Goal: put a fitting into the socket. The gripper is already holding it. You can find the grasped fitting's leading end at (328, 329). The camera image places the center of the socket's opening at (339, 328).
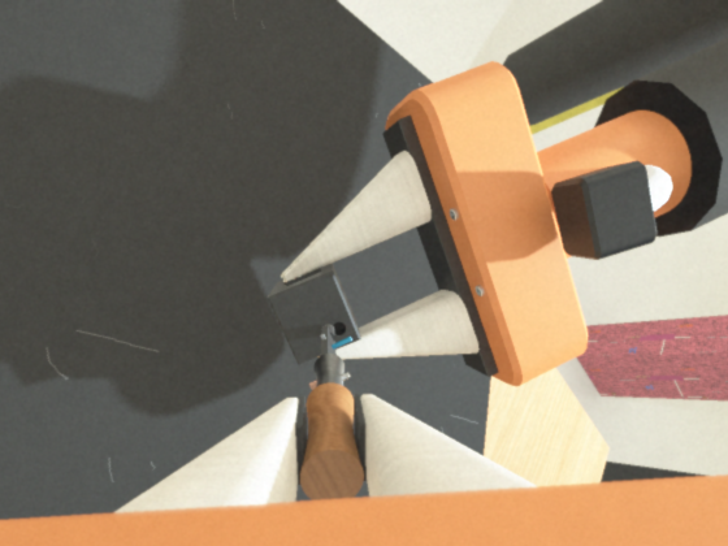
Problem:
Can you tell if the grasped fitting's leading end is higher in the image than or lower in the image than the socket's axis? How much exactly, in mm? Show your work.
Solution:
Tip at (328, 329), socket at (339, 328)
Gap along the axis ≈ 0.8 mm
Pushed straight in, it lands at (328, 329)
Its miss has a component of 0.1 px toward the bottom of the picture
Scale that way ≈ 2.4 px/mm
Offset = 0.1 / 2.4 = 0.0 mm
=> 0.0 mm
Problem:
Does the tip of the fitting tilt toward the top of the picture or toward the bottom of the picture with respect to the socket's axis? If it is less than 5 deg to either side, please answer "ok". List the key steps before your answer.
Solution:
Tip at (328, 329)
50 mm back along its center line: (329, 376)
If it were straight, that would be at (329, 369)
The difference has a component of 7.5 px toward the bottom of the picture
At about 3.17 px/mm, that's 7.5 / 3.17 = 2.4 mm
Its rear end leans asin(2.4 / 50) = 3° that way, so its tip points toward the top of the picture
=> ok
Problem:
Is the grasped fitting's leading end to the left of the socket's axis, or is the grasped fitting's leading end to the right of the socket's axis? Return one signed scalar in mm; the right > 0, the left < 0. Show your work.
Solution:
Tip at (328, 329), socket at (339, 328)
Gap along the axis ≈ 0.8 mm
Pushed straight in, it lands at (328, 329)
Its miss has a component of 10.6 px to the left
Scale that way ≈ 2.48 px/mm
Offset = 10.6 / 2.48 = 4.3 mm
=> -4.3
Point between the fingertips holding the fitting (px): (330, 421)
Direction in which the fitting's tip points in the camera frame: [-0.08, -0.27, 0.96]
